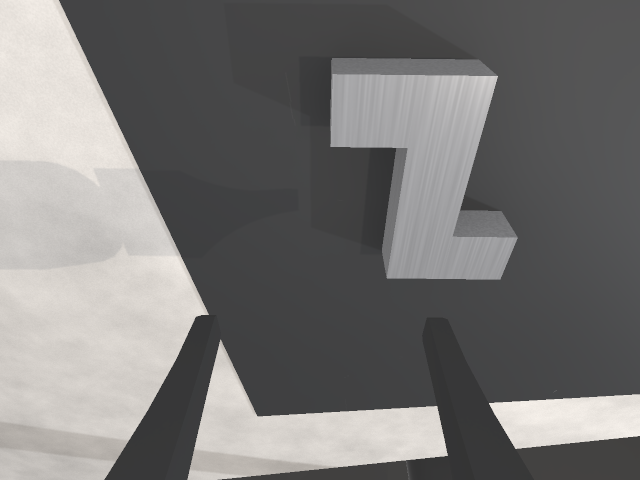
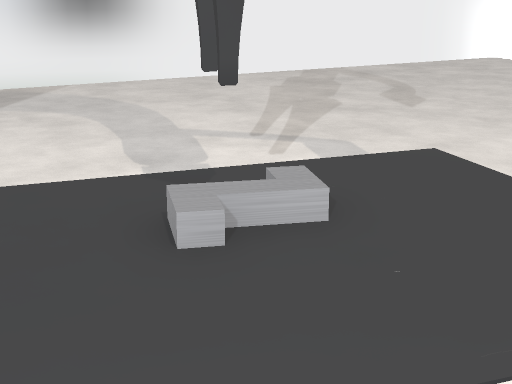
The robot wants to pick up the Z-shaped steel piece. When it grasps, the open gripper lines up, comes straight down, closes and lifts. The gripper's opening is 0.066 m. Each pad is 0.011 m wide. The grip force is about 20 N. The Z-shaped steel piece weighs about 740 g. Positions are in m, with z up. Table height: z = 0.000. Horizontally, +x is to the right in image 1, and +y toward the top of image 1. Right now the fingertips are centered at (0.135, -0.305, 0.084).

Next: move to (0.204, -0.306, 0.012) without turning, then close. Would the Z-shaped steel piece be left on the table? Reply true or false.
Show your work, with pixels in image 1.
Open fingertips: (399, 203) and (542, 204)
Their height above the table: 0.012 m
Way in: a finger hits the Z-shaped steel piece at (395, 223).
Answer: true
